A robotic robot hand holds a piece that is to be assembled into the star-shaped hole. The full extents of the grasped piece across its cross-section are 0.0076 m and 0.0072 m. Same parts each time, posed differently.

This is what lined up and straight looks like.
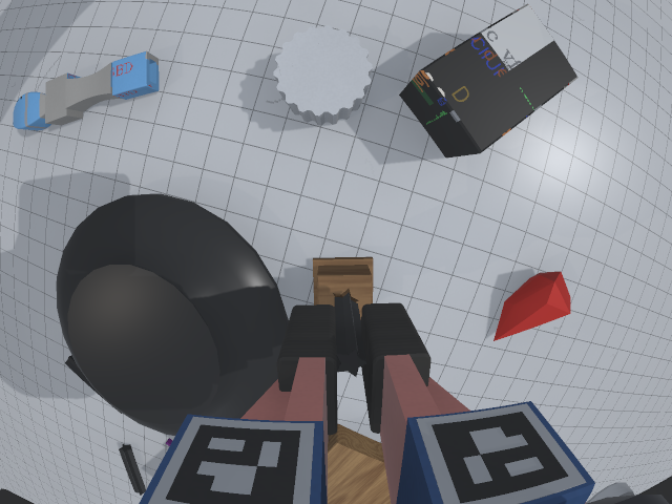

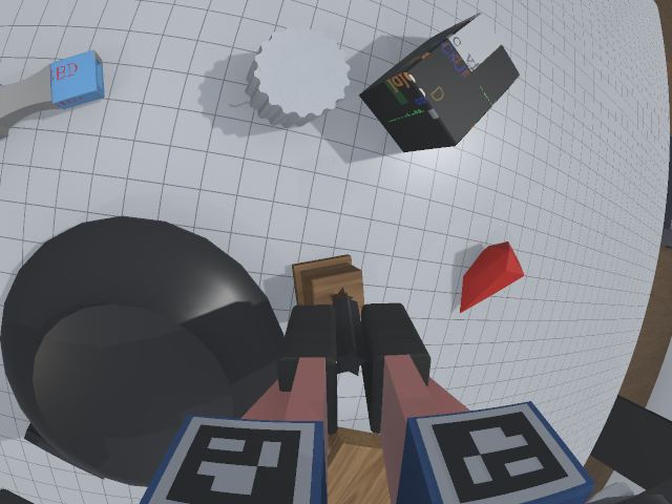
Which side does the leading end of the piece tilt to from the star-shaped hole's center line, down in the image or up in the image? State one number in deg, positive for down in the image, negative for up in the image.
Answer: -2
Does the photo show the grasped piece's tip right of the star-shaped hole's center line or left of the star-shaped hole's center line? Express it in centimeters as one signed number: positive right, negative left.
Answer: 0.01
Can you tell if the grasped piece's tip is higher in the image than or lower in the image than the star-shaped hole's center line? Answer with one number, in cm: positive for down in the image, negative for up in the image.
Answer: 0.01
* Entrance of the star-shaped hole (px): (340, 300)
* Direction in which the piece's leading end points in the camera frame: [-0.01, -0.21, 0.98]
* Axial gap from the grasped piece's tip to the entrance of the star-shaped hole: 0.33 cm

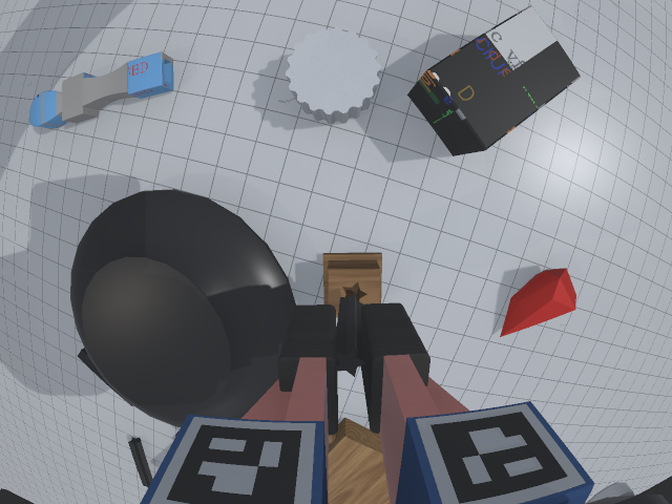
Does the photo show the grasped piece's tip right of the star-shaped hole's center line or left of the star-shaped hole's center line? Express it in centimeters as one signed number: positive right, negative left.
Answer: -0.12
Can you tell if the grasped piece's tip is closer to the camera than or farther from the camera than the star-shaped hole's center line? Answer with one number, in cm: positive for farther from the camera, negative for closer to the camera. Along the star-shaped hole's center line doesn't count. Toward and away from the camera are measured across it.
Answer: 0.11
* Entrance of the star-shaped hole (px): (353, 294)
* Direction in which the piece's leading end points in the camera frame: [0.05, -0.21, 0.98]
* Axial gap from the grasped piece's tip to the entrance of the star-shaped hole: 0.58 cm

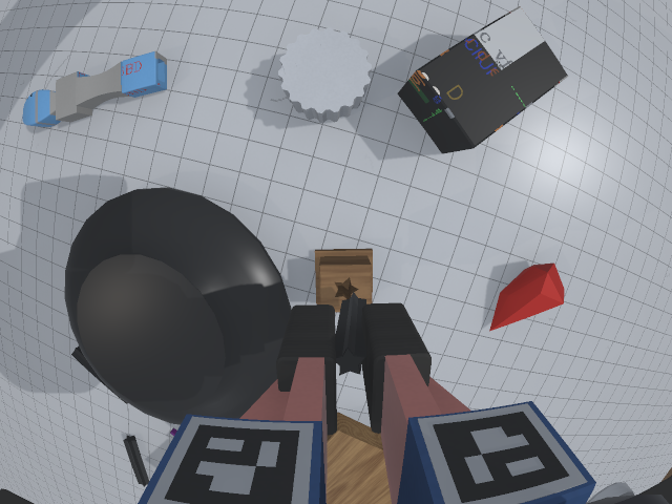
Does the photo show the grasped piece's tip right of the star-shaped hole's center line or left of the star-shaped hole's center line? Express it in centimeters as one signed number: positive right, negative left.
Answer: 0.22
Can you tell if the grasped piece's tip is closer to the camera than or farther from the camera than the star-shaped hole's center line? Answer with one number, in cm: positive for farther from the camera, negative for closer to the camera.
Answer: 0.21
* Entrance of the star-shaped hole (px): (345, 289)
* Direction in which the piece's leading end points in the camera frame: [0.08, -0.21, 0.97]
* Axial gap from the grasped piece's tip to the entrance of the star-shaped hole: 0.85 cm

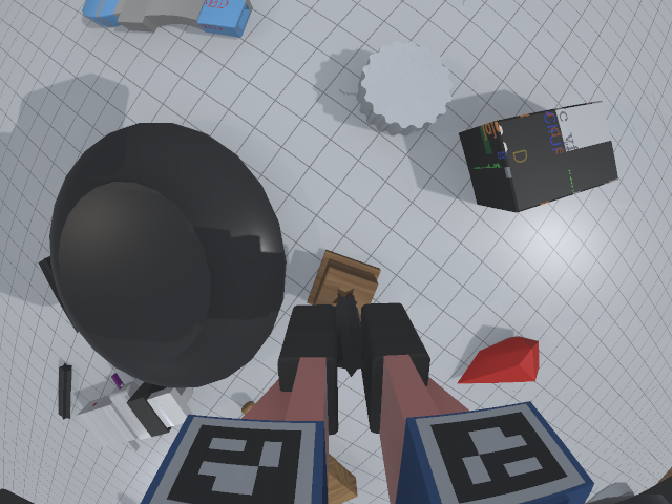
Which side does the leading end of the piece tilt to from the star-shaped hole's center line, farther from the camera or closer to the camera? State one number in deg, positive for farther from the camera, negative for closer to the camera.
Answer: 0
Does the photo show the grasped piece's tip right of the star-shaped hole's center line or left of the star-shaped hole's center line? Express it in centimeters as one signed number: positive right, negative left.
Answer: 0.00
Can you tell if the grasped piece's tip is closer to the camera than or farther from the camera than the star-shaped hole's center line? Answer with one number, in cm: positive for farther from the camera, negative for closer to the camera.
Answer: -0.02
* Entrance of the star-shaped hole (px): (345, 299)
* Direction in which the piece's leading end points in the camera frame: [-0.01, -0.20, 0.98]
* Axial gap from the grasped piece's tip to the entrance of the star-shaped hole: 0.54 cm

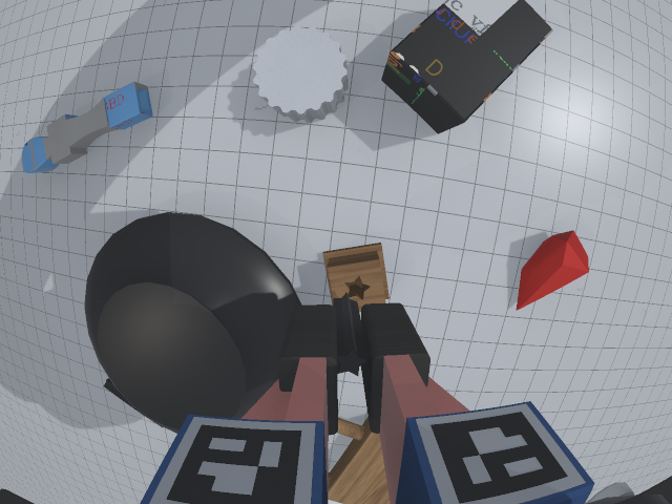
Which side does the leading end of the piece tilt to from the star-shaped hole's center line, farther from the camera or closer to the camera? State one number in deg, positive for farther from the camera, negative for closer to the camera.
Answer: 1
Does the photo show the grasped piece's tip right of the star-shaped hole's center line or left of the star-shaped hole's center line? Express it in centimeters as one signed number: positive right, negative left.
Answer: -0.38
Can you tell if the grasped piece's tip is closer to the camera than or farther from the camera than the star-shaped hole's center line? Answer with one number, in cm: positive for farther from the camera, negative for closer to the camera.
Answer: 0.32
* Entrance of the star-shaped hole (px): (357, 288)
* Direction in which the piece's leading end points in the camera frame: [-0.01, -0.21, 0.98]
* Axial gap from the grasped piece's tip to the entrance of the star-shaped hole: 0.54 cm

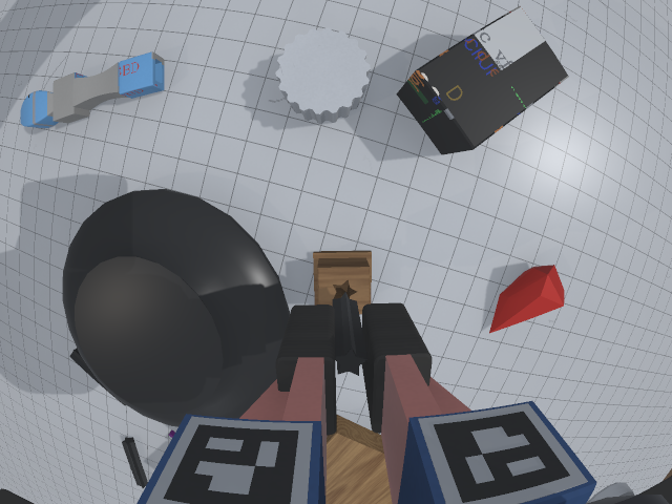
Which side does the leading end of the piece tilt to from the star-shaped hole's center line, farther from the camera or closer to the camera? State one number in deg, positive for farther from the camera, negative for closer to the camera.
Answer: 0
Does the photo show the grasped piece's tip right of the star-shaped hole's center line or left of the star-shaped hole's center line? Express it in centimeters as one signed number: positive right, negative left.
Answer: -0.02
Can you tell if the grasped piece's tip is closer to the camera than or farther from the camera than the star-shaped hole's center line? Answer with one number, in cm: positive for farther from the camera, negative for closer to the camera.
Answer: 0.13
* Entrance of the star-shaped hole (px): (343, 292)
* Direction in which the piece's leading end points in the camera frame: [-0.01, -0.21, 0.98]
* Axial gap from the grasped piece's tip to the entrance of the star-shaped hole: 0.73 cm

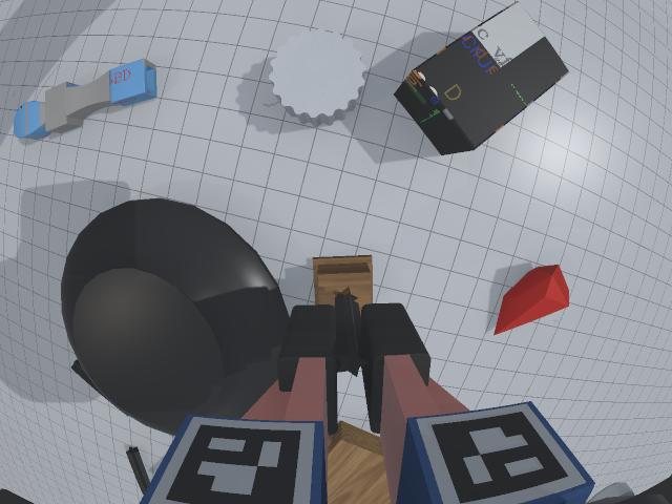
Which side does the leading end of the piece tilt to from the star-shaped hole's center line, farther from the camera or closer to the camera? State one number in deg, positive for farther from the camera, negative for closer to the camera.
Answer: 0
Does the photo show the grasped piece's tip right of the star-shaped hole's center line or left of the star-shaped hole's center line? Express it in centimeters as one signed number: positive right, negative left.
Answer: 0.01
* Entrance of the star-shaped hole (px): (344, 298)
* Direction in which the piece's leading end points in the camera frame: [-0.01, -0.21, 0.98]
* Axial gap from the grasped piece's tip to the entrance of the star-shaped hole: 0.45 cm
